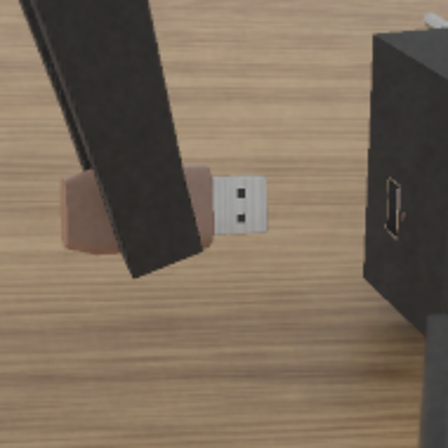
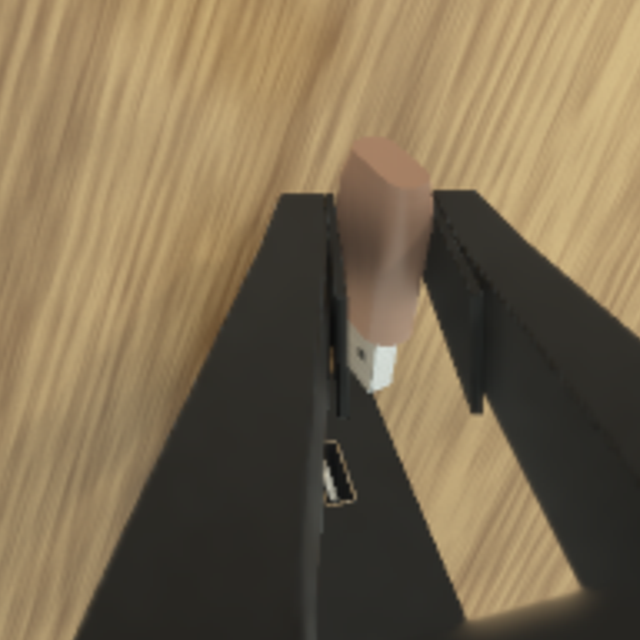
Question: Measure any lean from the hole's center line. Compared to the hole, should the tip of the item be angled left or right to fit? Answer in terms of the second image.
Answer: Right.
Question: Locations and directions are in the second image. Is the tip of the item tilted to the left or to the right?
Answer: The tip is tilted to the left.
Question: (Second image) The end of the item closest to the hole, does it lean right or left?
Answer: It leans left.
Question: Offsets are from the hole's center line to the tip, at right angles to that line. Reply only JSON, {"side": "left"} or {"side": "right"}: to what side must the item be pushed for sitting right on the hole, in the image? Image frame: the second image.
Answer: {"side": "left"}
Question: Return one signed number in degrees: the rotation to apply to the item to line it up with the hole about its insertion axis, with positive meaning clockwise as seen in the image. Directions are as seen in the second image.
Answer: 17
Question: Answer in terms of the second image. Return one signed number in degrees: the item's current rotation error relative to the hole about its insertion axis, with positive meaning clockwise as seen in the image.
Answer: -17
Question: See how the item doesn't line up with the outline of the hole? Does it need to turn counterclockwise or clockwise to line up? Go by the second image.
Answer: clockwise
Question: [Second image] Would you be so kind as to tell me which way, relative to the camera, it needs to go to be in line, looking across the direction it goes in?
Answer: Away from the camera
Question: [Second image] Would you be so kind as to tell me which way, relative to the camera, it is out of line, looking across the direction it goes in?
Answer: Toward the camera
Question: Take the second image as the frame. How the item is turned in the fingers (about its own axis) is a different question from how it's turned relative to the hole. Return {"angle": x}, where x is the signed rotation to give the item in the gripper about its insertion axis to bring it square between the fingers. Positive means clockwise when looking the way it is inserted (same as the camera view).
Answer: {"angle": 31}
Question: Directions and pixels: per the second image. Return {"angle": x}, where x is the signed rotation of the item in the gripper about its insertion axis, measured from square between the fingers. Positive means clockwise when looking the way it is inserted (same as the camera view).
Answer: {"angle": -31}
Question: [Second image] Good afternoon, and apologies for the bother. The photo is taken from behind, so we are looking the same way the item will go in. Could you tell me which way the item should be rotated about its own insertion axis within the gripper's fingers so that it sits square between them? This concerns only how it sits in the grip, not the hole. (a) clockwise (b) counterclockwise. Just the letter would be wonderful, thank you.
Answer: a
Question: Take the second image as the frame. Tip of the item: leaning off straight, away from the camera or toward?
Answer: Away
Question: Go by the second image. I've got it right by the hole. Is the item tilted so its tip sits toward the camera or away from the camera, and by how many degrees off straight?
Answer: Tip away from the camera, 2°
